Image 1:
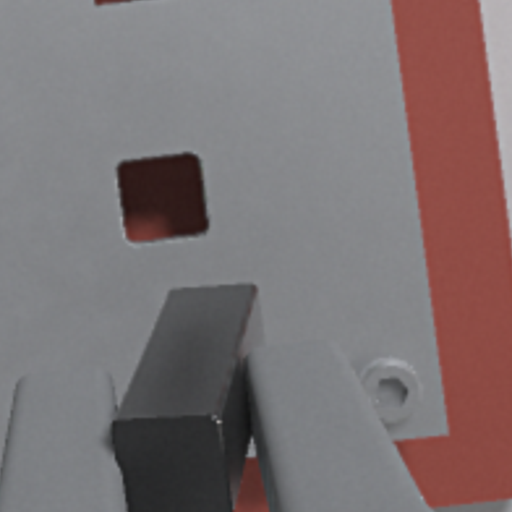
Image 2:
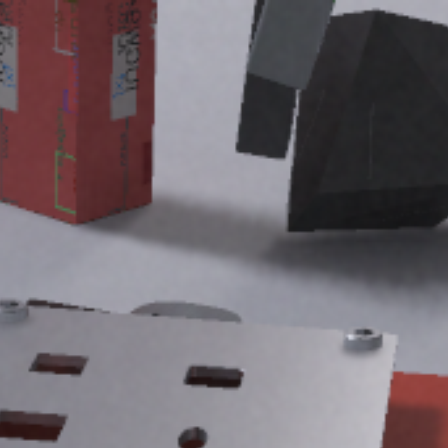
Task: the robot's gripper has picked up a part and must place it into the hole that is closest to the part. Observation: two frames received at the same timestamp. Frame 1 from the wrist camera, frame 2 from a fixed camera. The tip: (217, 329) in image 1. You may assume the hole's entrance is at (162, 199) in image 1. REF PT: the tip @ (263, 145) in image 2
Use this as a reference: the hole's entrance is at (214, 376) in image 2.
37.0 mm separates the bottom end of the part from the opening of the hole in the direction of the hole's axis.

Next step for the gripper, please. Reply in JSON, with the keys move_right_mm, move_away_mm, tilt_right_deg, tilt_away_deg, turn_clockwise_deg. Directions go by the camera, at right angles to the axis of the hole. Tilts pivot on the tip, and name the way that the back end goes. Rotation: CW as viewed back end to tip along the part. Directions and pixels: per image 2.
{"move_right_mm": -6.0, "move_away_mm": -1.9, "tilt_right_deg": -5, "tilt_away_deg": 12, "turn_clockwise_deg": 0}

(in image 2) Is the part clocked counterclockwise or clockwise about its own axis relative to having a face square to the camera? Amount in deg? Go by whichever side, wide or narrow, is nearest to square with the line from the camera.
clockwise, 3°
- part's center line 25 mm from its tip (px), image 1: (179, 447)
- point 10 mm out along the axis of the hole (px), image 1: (166, 214)
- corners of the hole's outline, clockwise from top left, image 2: (190, 364), (245, 368), (238, 388), (183, 384)
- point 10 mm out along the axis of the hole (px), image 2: (216, 316)
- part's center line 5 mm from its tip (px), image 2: (267, 115)
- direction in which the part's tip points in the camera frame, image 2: [-0.11, 0.77, 0.63]
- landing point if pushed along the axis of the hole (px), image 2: (252, 373)
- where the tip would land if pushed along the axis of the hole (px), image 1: (194, 250)

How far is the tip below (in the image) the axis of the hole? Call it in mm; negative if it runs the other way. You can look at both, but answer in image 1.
5

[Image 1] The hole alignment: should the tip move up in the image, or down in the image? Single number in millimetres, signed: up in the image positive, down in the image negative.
5
